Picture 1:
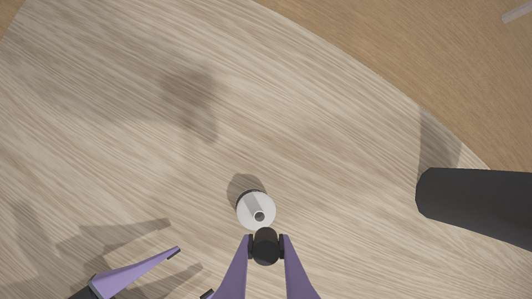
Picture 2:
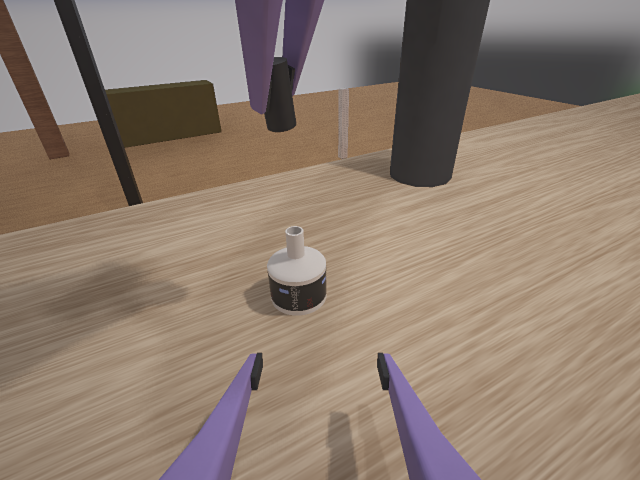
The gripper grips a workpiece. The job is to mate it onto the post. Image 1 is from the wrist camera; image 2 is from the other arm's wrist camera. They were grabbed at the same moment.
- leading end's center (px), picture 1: (266, 237)
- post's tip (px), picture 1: (259, 216)
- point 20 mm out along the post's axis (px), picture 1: (262, 221)
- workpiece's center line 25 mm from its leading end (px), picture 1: (266, 250)
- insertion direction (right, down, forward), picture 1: [-0.15, 0.04, 0.99]
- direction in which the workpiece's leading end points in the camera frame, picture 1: [0.00, 0.04, 1.00]
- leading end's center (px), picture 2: (281, 126)
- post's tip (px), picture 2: (294, 230)
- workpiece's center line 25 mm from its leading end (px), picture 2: (272, 72)
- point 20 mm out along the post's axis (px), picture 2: (292, 201)
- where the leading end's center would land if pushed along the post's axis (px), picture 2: (290, 233)
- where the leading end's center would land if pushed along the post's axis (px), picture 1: (255, 217)
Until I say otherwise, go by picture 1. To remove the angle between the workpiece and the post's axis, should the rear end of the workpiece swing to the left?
no
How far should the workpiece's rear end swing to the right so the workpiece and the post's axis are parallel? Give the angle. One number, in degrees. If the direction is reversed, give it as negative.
9
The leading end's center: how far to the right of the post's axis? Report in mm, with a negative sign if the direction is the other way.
-4.0
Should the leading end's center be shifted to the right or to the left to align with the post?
right
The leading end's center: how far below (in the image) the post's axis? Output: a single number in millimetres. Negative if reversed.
0.2
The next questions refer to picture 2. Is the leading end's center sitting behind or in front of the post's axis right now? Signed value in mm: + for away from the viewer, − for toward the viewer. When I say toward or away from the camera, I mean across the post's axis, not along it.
-3.2
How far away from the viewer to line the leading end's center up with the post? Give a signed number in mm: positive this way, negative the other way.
3.2
